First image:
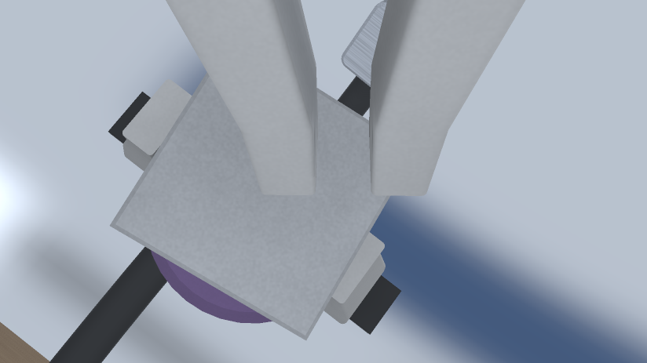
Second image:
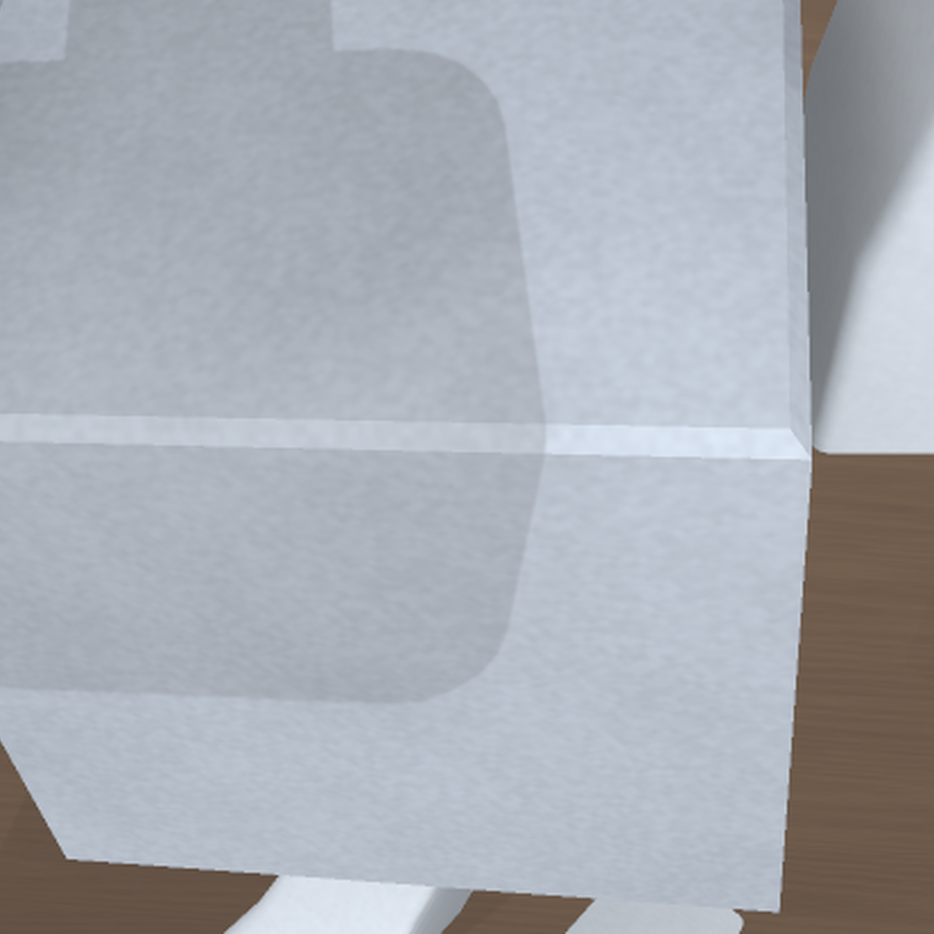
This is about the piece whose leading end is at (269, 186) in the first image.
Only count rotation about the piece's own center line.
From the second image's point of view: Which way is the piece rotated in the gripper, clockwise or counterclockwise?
clockwise
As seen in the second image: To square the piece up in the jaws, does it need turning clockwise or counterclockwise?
counterclockwise
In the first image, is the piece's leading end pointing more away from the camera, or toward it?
toward
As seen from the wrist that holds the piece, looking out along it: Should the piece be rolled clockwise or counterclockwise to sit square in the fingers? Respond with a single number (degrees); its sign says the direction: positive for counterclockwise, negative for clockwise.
+7
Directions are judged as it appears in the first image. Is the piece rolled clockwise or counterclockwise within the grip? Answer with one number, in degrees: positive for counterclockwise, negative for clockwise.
+7
